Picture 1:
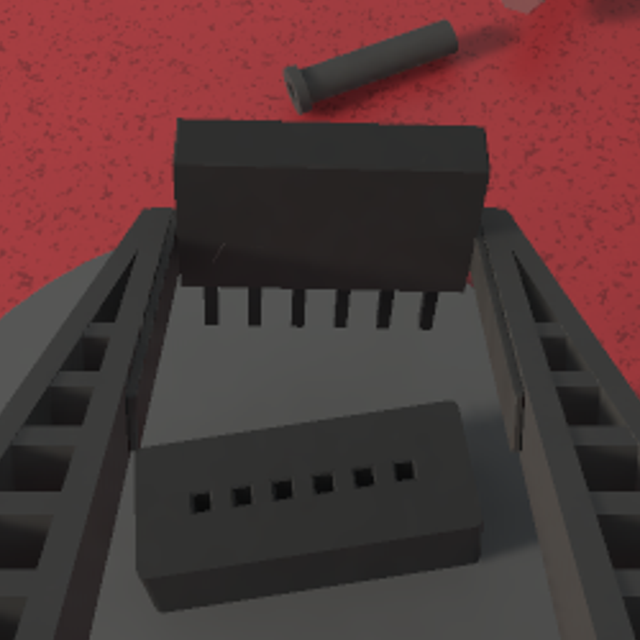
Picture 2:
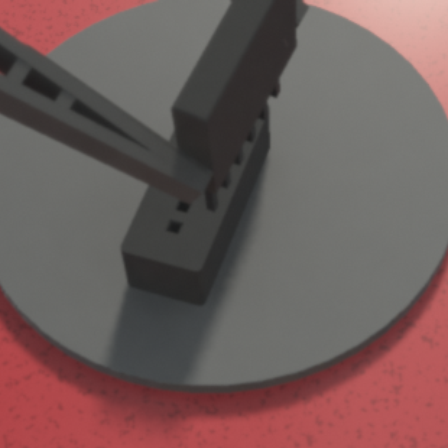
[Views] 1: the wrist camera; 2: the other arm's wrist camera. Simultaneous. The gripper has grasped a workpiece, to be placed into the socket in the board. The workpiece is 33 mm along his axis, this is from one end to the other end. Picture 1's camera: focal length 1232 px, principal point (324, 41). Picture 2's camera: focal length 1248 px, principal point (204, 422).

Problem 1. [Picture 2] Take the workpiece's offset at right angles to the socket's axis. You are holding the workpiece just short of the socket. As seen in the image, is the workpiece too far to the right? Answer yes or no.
Yes
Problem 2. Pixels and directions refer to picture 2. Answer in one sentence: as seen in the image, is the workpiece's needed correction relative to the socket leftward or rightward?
Its needed correction is leftward.
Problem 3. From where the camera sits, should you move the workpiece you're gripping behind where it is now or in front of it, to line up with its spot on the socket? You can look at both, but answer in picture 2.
Behind
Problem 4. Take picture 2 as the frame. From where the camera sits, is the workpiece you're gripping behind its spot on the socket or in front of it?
In front
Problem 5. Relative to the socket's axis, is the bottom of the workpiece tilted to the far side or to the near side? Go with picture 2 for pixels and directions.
far side
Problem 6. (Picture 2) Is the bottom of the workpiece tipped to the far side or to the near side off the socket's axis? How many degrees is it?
far side, 7°
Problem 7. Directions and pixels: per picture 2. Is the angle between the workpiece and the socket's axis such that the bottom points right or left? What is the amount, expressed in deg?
right, 1°
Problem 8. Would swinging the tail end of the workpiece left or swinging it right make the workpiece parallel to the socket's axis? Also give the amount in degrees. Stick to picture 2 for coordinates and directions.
right, 1°
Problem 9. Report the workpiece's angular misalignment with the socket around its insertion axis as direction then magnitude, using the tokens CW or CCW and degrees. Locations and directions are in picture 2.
CW 7
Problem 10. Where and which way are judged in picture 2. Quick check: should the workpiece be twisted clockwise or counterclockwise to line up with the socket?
counterclockwise
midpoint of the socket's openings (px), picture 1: (303, 486)
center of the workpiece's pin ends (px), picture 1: (318, 321)
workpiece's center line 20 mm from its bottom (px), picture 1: (326, 221)
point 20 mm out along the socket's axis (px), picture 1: (287, 413)
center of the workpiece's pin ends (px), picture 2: (244, 149)
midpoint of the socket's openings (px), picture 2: (196, 175)
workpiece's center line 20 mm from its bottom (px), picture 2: (238, 83)
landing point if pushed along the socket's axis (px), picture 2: (246, 209)
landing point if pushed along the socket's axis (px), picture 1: (329, 391)
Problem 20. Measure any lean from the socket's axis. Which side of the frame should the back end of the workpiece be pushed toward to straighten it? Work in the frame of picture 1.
Left
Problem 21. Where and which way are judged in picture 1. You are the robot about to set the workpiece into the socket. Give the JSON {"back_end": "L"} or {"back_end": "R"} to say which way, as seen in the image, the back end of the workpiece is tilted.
{"back_end": "R"}
